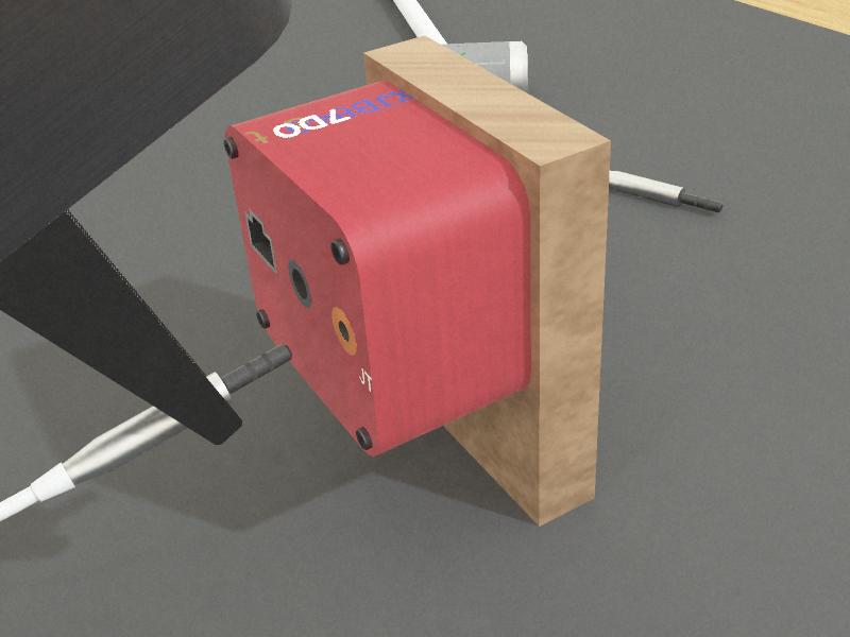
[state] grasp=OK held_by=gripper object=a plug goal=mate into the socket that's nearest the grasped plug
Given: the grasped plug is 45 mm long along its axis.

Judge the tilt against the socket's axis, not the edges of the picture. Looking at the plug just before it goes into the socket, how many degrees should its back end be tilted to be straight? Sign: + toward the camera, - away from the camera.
+4°
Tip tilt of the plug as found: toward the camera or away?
As found, the tip is tilted 4° toward the camera.
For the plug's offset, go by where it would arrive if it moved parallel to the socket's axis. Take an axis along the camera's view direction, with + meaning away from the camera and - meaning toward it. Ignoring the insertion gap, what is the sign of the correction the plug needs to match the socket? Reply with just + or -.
-
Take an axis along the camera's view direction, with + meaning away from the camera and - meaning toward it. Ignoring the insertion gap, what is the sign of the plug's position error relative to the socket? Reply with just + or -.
+
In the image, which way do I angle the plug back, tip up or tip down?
Tip down
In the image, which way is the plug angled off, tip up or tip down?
Tip up
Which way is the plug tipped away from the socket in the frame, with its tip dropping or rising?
rising
